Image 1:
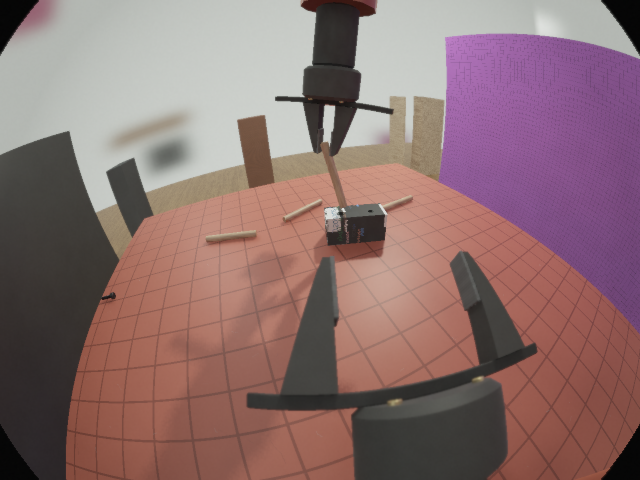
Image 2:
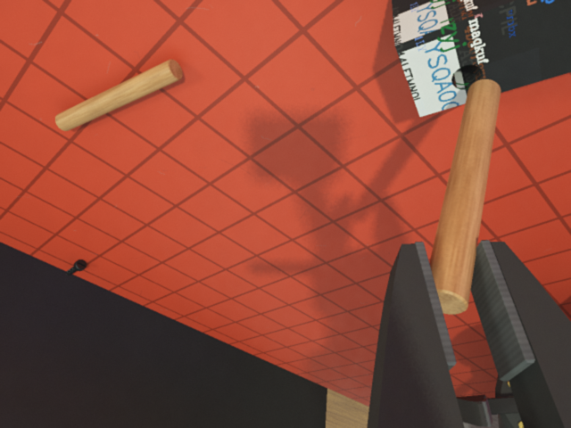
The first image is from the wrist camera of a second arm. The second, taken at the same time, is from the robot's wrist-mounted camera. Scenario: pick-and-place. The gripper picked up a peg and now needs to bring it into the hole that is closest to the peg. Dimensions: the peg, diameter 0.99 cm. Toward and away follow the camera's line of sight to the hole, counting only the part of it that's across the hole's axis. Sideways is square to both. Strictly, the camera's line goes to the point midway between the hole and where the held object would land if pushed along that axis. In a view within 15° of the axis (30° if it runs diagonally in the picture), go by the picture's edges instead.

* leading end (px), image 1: (343, 206)
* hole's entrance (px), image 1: (340, 213)
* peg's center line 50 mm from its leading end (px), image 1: (331, 167)
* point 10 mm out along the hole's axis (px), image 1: (340, 206)
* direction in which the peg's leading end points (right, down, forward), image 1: [0.30, 0.84, 0.45]
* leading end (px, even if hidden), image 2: (484, 91)
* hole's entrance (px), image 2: (467, 77)
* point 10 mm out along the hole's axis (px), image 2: (471, 95)
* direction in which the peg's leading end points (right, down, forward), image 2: [0.37, -0.74, 0.56]
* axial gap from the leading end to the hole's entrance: 9.9 mm
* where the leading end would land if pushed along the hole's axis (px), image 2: (479, 73)
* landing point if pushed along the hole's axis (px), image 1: (343, 213)

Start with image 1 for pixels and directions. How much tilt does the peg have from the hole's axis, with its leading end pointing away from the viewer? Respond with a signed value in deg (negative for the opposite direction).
-5

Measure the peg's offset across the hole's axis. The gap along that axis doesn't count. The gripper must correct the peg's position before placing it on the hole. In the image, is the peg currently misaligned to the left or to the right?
To the right

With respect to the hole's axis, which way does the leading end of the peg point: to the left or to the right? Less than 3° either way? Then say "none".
right

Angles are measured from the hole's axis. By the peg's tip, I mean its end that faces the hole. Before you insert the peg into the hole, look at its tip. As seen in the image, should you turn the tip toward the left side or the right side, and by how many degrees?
The left side, 14 degrees

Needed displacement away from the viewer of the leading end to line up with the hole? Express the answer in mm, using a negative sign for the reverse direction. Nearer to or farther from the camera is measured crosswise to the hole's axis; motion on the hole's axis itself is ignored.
-0.6
